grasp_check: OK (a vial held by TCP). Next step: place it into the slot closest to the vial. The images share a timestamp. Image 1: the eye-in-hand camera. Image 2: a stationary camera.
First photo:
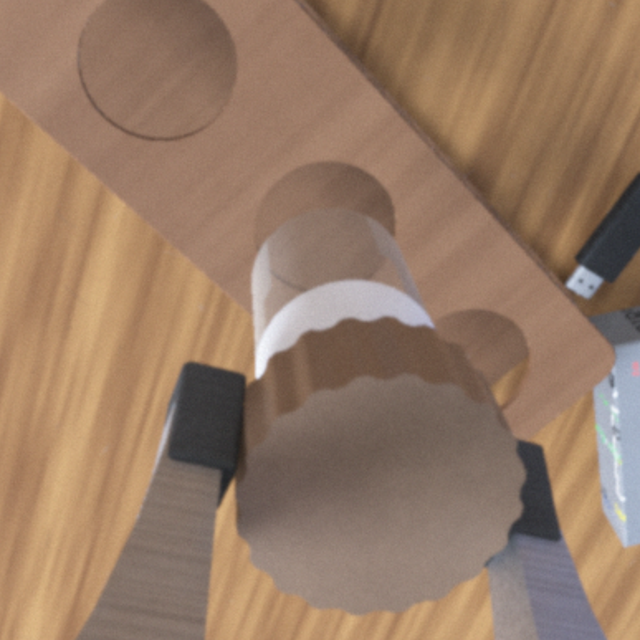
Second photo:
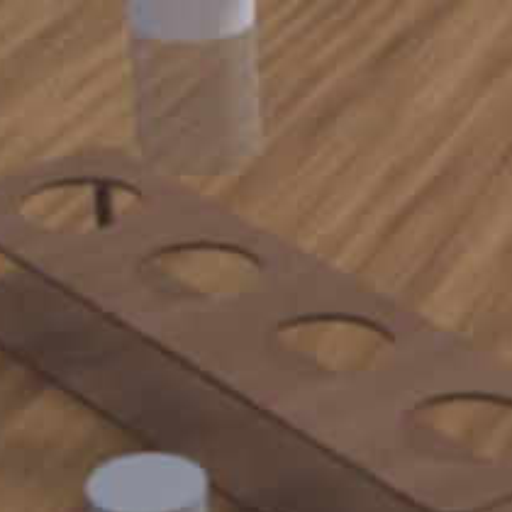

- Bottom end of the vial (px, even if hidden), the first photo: (328, 278)
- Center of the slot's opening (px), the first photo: (326, 229)
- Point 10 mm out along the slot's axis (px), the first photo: (331, 247)
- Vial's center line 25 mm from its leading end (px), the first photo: (344, 342)
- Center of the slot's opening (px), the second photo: (197, 270)
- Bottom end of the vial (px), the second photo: (199, 150)
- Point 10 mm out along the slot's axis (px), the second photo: (195, 232)
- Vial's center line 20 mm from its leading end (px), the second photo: (194, 68)
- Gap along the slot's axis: 33 mm
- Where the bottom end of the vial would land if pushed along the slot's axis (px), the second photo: (207, 277)
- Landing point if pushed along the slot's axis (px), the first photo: (314, 216)
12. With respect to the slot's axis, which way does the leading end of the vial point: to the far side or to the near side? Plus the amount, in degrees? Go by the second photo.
0°
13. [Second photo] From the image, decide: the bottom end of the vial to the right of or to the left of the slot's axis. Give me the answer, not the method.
Right
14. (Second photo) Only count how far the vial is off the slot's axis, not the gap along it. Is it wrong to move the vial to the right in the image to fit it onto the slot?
Yes
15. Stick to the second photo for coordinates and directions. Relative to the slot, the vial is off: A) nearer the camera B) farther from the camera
A
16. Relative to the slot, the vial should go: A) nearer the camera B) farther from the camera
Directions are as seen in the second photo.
B
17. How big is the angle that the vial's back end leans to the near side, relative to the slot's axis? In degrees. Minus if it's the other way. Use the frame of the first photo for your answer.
0
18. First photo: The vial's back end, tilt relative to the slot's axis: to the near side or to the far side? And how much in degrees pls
0°
